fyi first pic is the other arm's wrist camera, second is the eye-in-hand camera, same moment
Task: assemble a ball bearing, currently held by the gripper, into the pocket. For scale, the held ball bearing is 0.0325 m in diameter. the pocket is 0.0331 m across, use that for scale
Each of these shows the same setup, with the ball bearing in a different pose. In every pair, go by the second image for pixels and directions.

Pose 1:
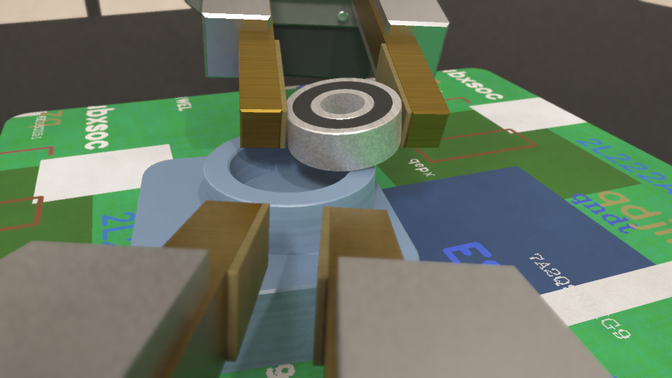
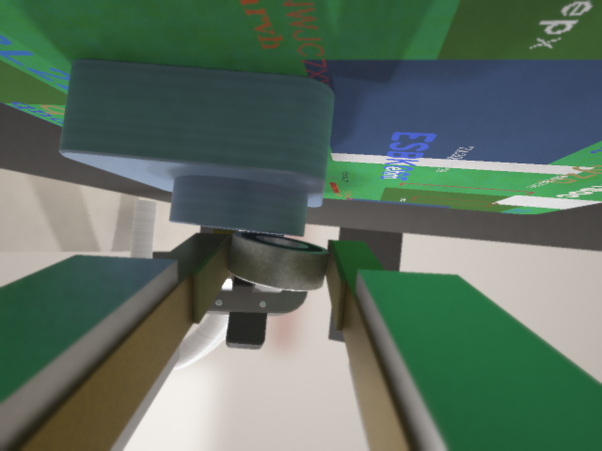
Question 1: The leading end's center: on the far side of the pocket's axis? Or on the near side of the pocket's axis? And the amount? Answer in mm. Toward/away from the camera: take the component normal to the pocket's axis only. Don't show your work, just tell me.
9.5 mm to the near side
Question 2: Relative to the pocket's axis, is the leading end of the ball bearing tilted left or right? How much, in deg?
5 deg right
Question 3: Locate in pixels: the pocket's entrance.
(238, 229)
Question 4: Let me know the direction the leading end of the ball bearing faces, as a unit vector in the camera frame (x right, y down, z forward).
[0.20, -0.98, -0.06]

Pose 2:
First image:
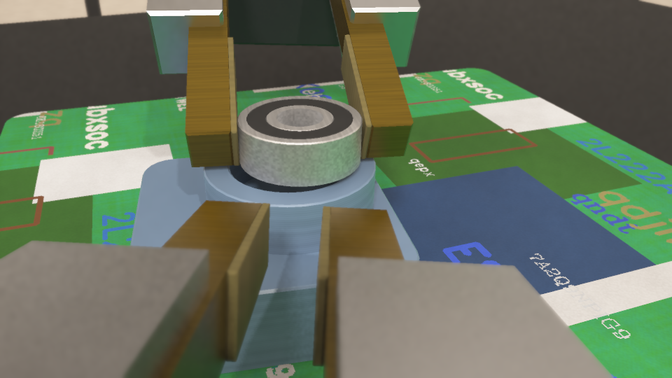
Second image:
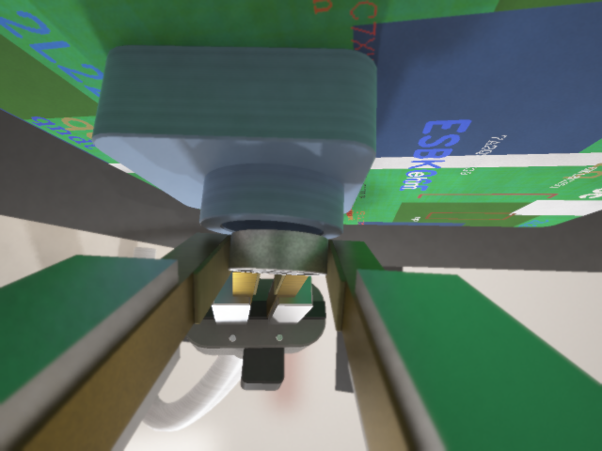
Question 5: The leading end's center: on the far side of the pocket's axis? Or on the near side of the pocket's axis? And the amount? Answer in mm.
1.7 mm to the far side
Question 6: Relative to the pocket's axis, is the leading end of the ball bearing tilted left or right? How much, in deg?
0 deg
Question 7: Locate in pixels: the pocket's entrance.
(272, 230)
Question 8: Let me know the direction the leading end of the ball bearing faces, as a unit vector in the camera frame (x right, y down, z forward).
[0.05, -0.98, 0.19]

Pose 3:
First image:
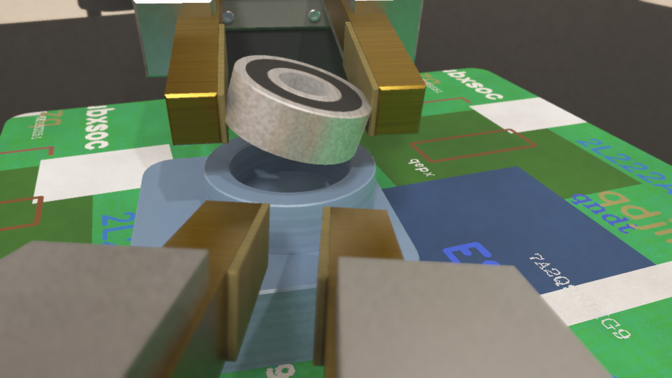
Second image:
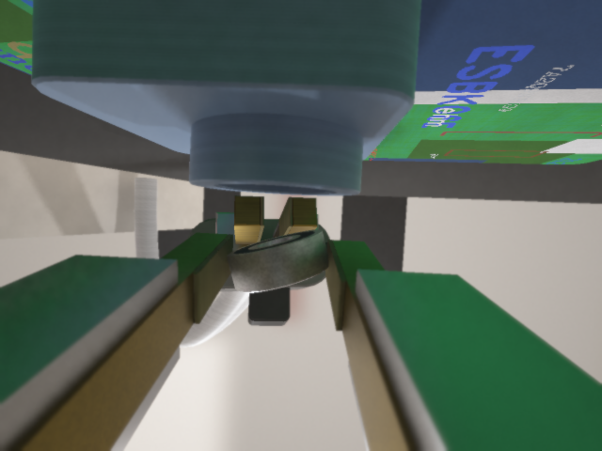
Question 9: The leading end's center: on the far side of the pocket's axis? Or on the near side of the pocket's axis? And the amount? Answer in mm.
15.4 mm to the far side
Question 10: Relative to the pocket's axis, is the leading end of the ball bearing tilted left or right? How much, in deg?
17 deg left
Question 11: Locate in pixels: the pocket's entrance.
(276, 190)
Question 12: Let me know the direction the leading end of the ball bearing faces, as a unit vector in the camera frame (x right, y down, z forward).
[-0.24, -0.97, -0.07]
